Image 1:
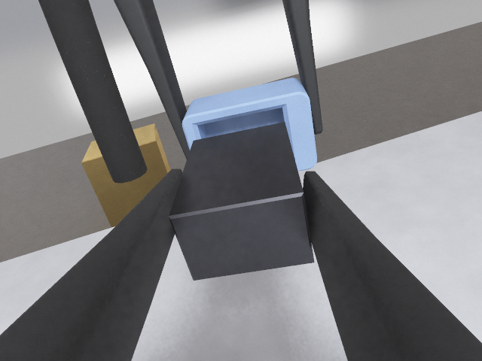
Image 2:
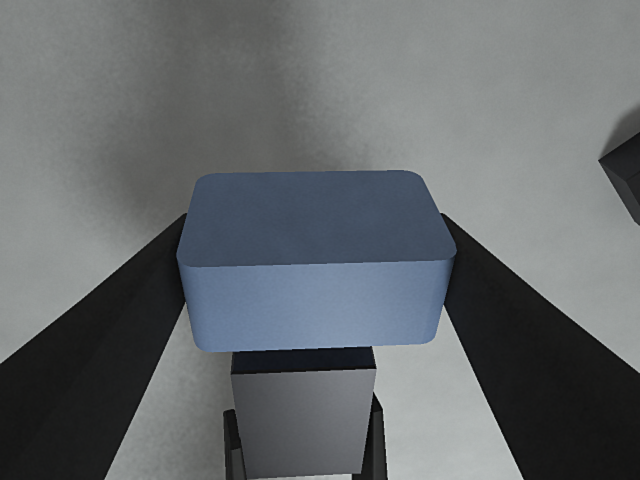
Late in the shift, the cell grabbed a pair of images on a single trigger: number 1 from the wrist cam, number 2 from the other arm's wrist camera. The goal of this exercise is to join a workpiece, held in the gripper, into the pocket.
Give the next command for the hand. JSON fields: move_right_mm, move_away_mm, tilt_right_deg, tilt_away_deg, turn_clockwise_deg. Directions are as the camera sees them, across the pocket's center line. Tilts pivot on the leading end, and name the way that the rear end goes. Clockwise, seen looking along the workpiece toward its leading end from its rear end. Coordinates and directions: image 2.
{"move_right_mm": 0.1, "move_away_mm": 0.0, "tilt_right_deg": 0, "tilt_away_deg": 0, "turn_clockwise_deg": 0}
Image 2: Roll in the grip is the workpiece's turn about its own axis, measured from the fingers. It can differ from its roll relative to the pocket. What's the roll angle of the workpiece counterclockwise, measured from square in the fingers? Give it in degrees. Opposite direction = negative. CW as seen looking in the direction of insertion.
13
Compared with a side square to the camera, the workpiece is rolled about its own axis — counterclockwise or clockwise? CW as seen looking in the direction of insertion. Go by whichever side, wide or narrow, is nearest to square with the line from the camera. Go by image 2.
Clockwise
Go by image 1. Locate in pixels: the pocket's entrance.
(245, 144)
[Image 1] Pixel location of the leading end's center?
(244, 158)
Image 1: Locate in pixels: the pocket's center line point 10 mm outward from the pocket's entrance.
(245, 153)
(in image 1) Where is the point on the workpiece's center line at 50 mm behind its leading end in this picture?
(244, 224)
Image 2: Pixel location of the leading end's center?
(302, 333)
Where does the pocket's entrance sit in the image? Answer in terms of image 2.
(302, 295)
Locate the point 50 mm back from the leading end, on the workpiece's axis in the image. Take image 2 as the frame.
(301, 428)
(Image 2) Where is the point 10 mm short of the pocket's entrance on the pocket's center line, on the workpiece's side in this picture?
(302, 320)
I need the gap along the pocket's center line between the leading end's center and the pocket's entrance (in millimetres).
15.2 mm
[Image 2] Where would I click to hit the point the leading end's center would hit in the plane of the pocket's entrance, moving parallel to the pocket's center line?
(302, 295)
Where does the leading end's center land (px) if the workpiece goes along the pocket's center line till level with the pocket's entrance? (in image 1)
(244, 144)
